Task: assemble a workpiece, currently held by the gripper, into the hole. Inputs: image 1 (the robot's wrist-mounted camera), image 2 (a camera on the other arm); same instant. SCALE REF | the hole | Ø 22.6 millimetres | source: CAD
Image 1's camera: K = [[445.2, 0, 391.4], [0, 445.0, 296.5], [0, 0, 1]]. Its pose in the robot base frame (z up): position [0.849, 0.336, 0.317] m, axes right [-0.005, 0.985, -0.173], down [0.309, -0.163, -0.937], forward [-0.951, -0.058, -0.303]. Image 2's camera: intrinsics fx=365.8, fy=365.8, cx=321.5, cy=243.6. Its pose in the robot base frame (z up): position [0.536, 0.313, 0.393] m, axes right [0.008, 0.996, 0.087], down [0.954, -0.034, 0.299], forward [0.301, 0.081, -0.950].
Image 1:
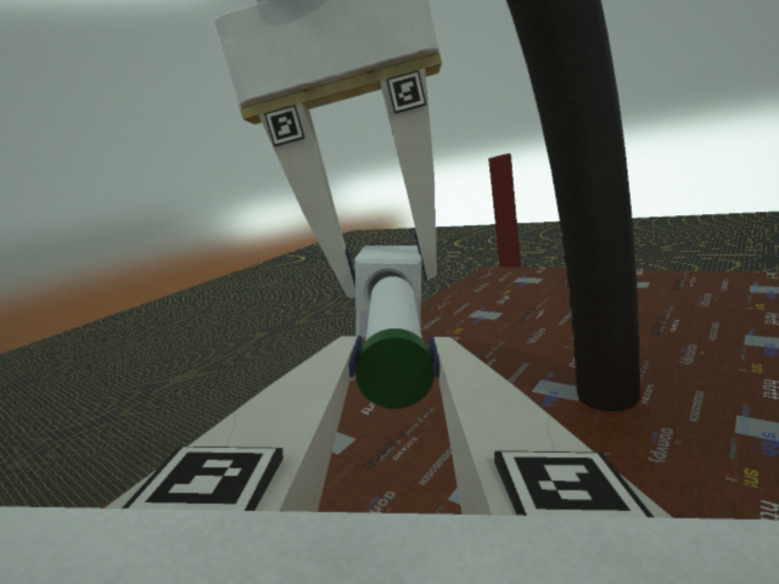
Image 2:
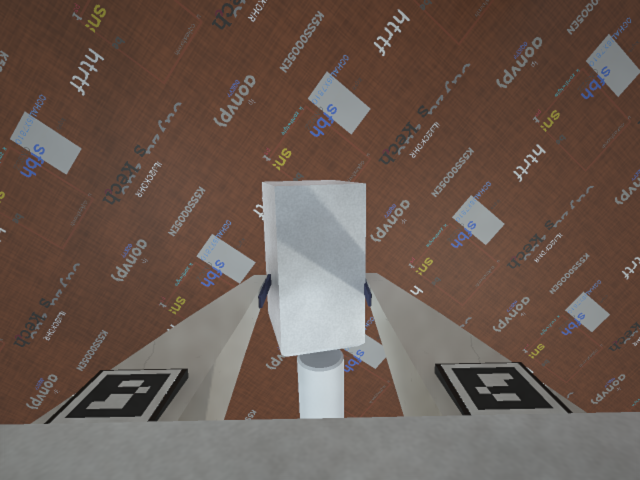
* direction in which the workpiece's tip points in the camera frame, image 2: [-0.02, -0.95, -0.30]
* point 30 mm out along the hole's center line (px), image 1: (386, 306)
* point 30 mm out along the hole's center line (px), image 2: (315, 394)
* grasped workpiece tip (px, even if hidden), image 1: (392, 296)
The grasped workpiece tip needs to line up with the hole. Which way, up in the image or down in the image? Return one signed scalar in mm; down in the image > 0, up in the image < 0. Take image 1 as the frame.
0.3
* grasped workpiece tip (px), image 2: (320, 355)
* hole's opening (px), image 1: (388, 292)
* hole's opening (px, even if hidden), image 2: (314, 334)
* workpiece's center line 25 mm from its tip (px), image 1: (393, 313)
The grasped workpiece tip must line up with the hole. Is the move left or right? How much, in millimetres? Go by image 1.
2.5 mm left
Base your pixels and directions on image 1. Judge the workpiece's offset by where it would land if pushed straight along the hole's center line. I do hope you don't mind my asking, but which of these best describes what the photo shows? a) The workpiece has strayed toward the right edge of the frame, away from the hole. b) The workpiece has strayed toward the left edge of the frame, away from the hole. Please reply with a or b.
a
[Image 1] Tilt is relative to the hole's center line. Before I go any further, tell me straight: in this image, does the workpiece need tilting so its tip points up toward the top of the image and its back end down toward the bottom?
No
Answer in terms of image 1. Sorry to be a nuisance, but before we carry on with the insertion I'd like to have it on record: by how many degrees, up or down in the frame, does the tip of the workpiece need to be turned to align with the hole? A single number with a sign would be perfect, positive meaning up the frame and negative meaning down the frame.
-5°
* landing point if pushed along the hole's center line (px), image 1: (393, 292)
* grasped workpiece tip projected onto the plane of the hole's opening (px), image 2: (319, 334)
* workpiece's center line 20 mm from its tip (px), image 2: (321, 391)
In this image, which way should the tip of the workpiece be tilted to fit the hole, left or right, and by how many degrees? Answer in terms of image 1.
Right, 2 degrees
